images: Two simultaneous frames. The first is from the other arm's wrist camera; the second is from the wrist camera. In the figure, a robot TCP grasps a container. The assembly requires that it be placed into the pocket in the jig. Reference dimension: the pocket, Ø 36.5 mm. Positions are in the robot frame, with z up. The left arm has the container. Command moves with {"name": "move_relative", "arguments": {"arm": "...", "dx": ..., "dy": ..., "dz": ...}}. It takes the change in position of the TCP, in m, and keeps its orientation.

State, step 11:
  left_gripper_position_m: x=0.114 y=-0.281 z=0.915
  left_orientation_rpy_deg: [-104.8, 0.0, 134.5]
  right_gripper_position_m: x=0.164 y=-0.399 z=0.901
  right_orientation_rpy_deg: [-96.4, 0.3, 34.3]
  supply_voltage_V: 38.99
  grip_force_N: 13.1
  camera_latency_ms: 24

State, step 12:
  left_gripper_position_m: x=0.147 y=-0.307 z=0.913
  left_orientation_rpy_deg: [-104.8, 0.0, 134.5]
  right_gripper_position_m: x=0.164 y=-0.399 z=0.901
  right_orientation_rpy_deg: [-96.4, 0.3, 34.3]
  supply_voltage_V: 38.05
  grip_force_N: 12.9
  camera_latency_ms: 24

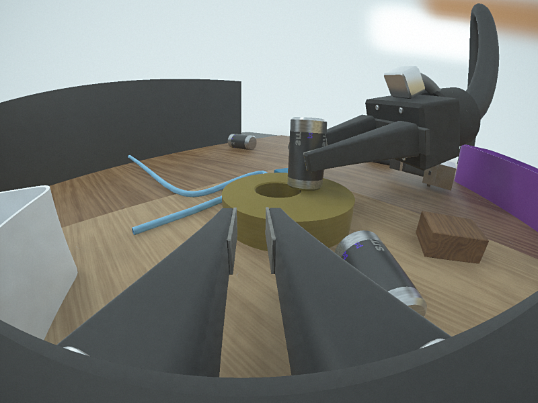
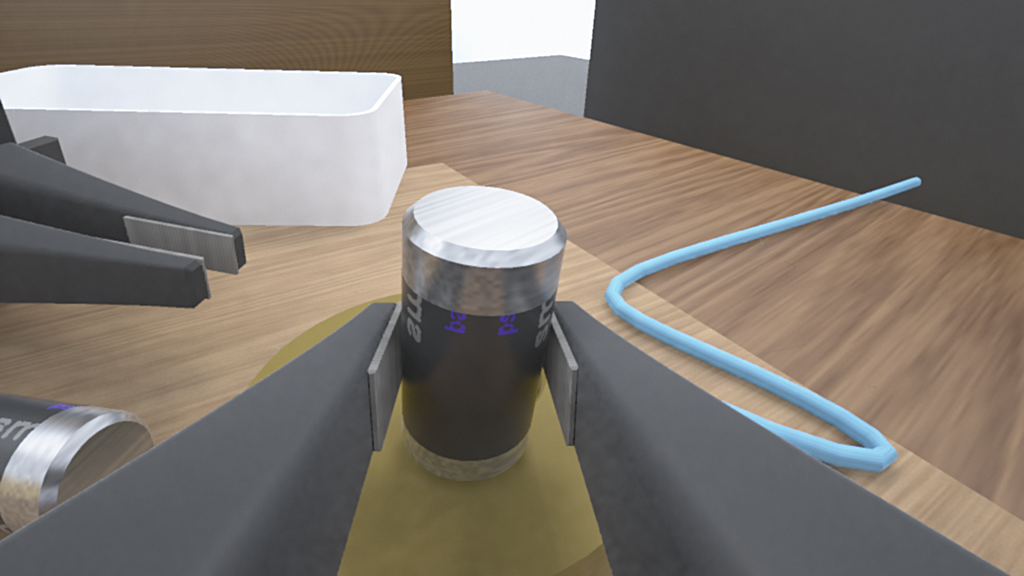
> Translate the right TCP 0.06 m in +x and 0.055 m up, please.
{"name": "move_relative", "arguments": {"arm": "right", "dx": 0.060, "dy": 0.000, "dz": 0.055}}
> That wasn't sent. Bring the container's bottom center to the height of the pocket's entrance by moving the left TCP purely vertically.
{"name": "move_relative", "arguments": {"arm": "left", "dx": 0.000, "dy": 0.000, "dz": -0.001}}
